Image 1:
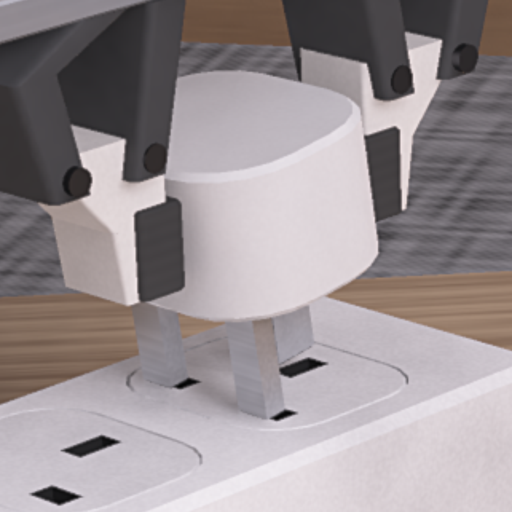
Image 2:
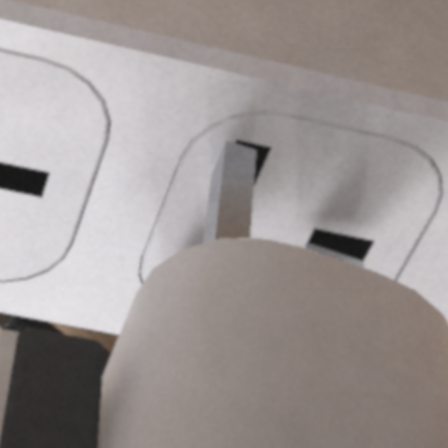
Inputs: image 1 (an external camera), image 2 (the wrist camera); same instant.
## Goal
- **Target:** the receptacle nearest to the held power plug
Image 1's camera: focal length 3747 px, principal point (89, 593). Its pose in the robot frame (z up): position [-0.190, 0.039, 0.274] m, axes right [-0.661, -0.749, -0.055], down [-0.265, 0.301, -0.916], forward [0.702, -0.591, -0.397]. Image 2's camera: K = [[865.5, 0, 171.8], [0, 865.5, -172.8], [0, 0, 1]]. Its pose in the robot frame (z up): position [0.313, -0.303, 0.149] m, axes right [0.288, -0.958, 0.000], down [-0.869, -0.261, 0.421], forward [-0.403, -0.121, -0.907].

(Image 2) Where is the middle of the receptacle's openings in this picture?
(286, 235)
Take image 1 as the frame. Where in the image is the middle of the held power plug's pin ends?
(255, 372)
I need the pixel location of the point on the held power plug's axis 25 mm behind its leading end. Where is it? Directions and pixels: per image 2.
(270, 432)
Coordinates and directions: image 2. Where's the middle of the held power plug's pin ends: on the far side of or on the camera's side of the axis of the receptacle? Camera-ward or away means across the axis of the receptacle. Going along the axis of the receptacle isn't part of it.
Camera's side
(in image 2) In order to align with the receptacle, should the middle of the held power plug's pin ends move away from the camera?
Yes
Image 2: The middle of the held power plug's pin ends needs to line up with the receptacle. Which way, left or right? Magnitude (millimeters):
Right, 1.5 mm
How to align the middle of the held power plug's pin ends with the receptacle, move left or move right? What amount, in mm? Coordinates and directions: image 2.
Right, 1.5 mm
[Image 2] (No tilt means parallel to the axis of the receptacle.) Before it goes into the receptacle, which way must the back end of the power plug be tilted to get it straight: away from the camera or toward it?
The back end must be tilted 3° away from the camera.
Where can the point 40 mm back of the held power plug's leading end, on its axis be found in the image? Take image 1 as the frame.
(220, 141)
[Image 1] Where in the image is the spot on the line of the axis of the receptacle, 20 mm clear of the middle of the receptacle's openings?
(261, 261)
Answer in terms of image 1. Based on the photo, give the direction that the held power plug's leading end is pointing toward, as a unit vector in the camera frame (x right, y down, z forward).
[0.16, 0.86, 0.48]
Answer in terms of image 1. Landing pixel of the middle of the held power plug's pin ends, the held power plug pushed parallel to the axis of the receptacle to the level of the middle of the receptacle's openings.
(256, 382)
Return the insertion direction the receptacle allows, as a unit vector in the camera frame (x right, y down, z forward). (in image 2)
[0.00, -0.42, 0.91]
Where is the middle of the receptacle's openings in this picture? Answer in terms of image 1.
(266, 380)
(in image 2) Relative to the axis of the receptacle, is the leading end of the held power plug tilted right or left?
Right
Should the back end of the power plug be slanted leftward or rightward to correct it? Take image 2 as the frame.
It should be slanted rightward.
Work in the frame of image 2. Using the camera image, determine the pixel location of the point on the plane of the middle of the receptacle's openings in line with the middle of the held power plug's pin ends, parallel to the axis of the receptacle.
(274, 230)
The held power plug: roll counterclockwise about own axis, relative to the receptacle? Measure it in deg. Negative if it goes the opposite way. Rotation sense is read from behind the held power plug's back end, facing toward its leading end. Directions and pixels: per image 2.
0
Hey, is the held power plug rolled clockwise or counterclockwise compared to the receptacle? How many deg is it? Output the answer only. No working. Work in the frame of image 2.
0°
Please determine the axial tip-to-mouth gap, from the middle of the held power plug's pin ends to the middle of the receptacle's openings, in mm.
1.7 mm
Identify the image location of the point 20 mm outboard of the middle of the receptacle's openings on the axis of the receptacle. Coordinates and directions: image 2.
(307, 383)
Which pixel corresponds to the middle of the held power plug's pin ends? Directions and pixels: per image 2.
(276, 241)
